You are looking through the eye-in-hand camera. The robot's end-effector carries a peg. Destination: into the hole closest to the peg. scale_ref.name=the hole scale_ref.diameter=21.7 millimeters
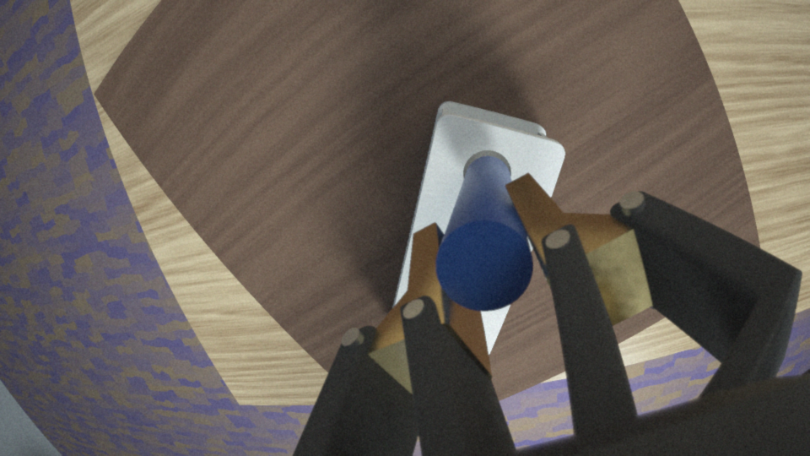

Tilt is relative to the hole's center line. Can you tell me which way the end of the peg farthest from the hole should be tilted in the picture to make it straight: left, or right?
Right
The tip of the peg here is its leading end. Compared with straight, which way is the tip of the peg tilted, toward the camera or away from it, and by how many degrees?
Away from the camera, 9°
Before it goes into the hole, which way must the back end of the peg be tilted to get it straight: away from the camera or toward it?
The back end must be tilted 9° away from the camera.
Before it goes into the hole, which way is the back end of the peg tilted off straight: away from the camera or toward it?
The back end is tilted 9° toward the camera.
